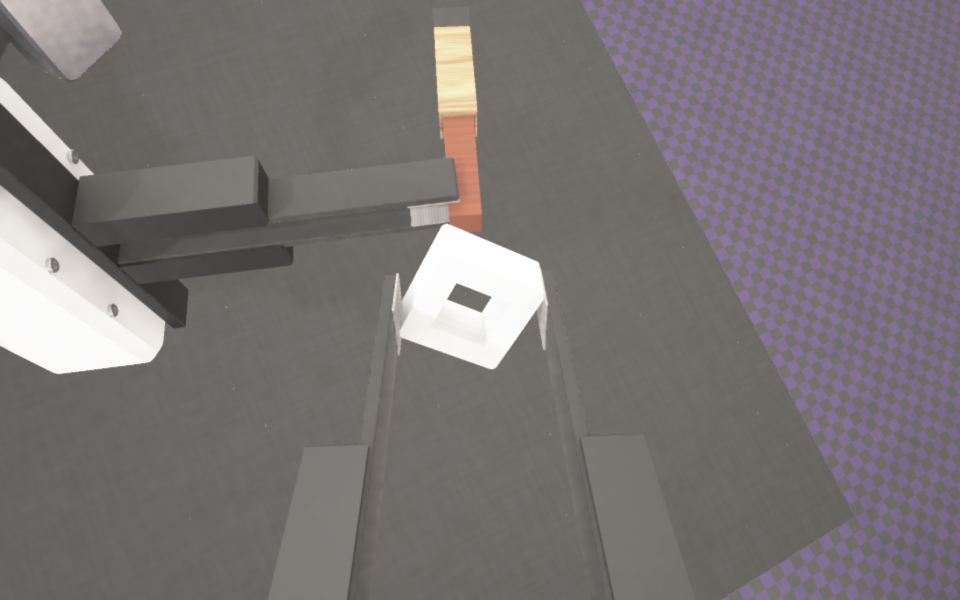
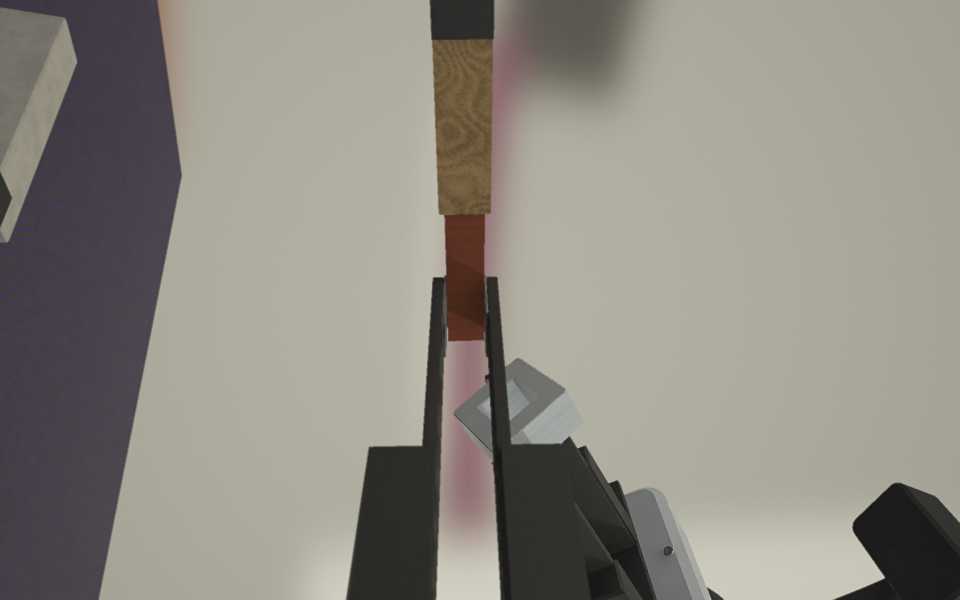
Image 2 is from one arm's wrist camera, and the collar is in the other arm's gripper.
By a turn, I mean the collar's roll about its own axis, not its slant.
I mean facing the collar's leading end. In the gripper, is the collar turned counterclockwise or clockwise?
Counterclockwise

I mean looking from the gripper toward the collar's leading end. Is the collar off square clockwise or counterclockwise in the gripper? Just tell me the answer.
Clockwise

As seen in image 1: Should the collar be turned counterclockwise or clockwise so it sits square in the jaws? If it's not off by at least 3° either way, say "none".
Counterclockwise
